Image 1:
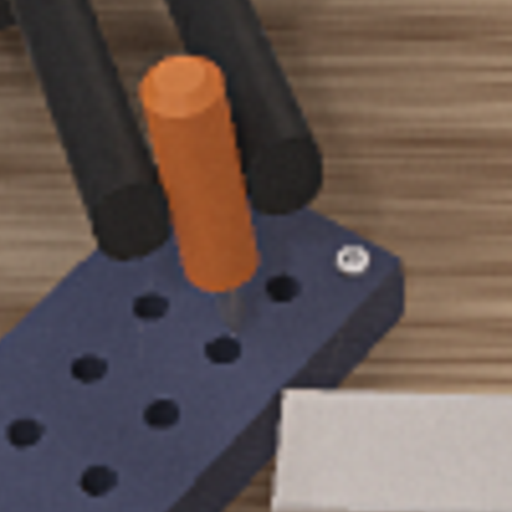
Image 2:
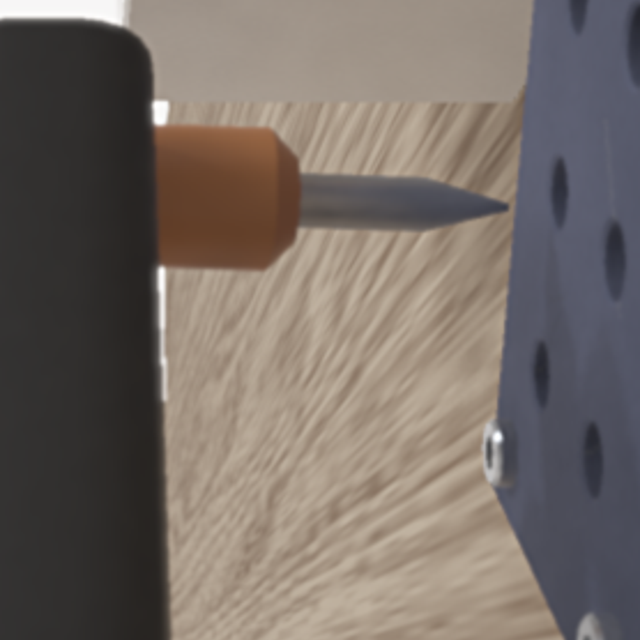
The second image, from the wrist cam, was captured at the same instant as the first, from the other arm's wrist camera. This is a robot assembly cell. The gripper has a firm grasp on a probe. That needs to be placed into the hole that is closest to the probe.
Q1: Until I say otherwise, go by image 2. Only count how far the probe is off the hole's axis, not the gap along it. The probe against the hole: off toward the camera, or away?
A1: away
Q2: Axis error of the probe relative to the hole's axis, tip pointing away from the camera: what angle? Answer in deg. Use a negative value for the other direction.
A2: +2
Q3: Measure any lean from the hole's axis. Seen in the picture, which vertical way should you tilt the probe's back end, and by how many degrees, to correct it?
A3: Down, 2°
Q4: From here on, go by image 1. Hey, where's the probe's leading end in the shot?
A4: x=237, y=335
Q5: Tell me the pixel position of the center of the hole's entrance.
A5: x=223, y=349
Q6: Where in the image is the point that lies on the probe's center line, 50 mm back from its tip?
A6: x=187, y=112
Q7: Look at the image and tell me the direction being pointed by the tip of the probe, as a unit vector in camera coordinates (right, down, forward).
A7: [0.12, 0.58, 0.81]
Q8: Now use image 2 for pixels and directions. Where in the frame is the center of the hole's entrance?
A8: x=557, y=193
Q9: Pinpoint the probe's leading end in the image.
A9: x=508, y=207
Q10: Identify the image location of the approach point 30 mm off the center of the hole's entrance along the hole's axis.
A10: x=147, y=192
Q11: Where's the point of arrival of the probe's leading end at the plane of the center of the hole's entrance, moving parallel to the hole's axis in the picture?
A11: x=549, y=207
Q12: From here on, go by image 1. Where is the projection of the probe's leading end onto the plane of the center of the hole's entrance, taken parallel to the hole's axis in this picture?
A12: x=239, y=347
